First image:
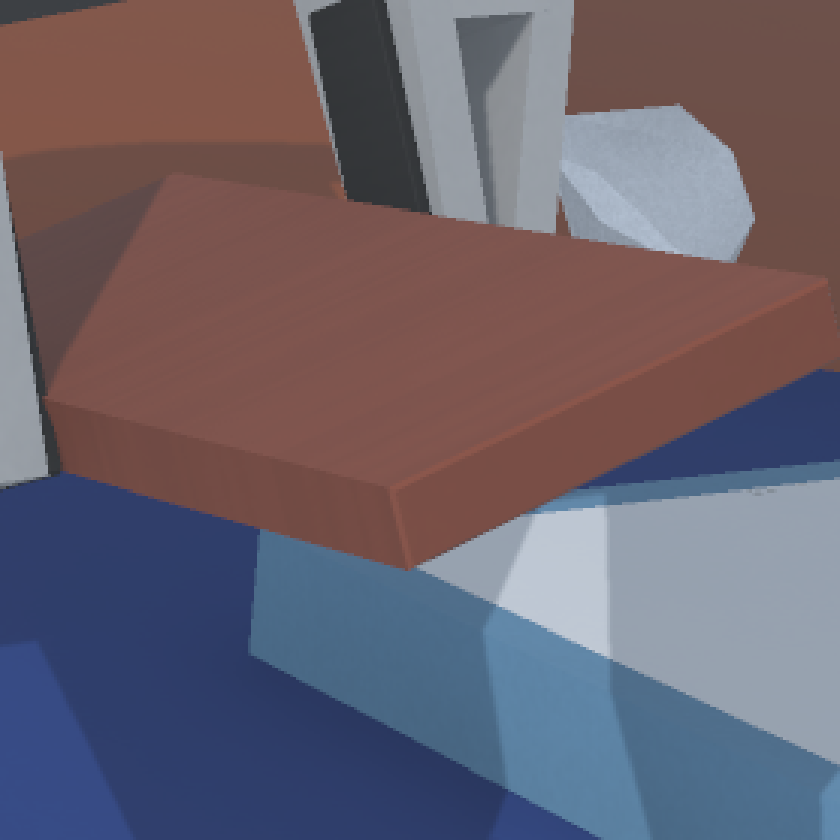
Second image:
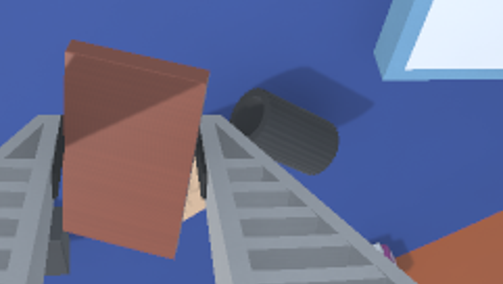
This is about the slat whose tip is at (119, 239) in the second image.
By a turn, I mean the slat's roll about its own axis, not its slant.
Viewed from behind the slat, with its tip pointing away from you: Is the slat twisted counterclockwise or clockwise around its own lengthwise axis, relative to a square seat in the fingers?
clockwise
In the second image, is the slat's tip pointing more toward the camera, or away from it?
away
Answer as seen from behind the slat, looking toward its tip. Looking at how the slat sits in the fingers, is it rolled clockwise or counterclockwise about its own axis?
clockwise
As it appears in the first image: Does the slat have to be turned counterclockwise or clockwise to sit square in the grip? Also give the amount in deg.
clockwise, 15°
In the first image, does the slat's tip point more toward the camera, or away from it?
toward
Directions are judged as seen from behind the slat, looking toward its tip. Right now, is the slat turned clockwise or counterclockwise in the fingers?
clockwise
